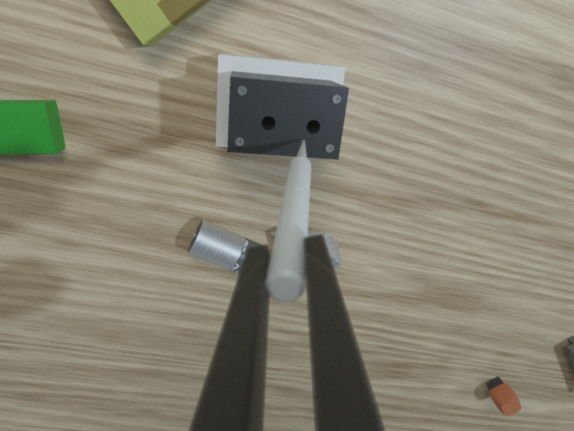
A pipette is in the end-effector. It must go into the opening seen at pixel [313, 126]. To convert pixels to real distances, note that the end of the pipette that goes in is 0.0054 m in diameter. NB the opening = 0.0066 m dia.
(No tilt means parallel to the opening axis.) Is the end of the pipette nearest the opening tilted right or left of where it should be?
right
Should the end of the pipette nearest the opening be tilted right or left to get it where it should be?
left
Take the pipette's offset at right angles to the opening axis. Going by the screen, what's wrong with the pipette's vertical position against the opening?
It's low
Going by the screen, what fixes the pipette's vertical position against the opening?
Bring it higher
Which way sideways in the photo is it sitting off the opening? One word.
left
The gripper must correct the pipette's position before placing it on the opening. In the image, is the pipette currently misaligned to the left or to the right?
To the left
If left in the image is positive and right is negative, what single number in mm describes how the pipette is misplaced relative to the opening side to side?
+5.2 mm
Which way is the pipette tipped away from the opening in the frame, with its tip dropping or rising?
rising
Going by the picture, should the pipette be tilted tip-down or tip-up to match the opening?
tip-down
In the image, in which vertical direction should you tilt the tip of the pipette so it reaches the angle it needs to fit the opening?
Down
